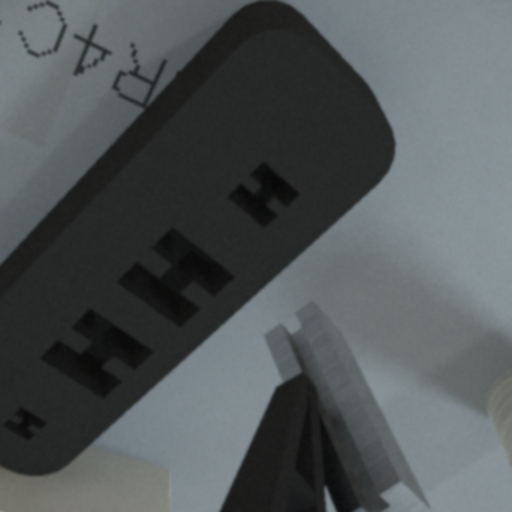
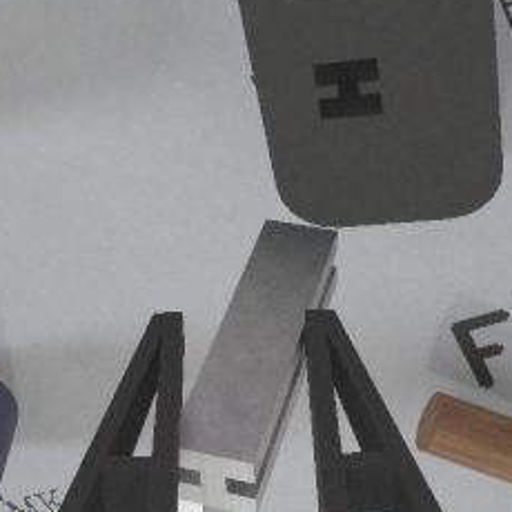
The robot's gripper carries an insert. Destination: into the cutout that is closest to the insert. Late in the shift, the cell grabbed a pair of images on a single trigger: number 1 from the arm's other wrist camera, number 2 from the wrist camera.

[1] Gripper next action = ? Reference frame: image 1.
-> Tilt the insert's back end 8 deg left and 7 deg to the near side, pivoting on its tip. Roll it 10 deg counterclockwise, as seen from its back end. Shift the insert 1.5 mm left and 3.0 mm to the near side. Then guide it straight in.
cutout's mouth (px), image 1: [263, 196]
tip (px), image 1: [303, 334]
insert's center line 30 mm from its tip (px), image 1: [370, 479]
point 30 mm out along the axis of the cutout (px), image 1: [282, 283]
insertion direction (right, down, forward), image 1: [-0.14, -0.63, 0.76]
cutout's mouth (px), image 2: [348, 90]
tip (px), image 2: [301, 252]
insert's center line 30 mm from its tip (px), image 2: [230, 436]
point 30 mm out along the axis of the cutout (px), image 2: [334, 204]
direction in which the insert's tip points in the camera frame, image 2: [0.30, -0.67, 0.68]
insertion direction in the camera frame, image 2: [0.15, -0.63, 0.76]
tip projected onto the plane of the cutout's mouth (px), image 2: [326, 90]
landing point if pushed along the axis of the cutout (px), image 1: [274, 208]
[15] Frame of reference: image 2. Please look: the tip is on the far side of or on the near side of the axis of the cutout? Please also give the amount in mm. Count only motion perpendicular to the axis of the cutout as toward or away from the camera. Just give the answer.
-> far side, 0.5 mm
